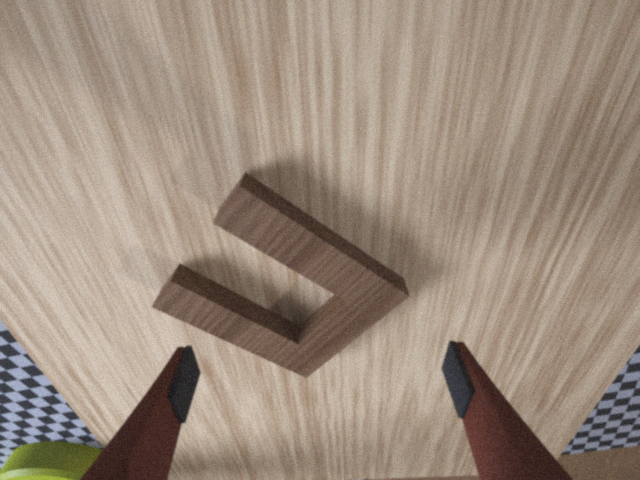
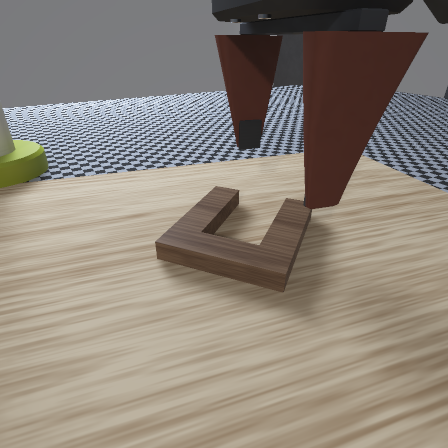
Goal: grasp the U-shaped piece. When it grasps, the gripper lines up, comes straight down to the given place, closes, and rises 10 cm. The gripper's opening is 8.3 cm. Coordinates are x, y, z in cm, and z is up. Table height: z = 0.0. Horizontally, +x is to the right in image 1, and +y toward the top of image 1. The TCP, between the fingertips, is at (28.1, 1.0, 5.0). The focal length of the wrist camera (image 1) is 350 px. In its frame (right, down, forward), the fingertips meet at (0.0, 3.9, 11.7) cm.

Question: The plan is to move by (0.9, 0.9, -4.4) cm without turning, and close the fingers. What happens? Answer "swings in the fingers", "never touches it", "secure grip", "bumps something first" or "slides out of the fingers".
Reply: secure grip
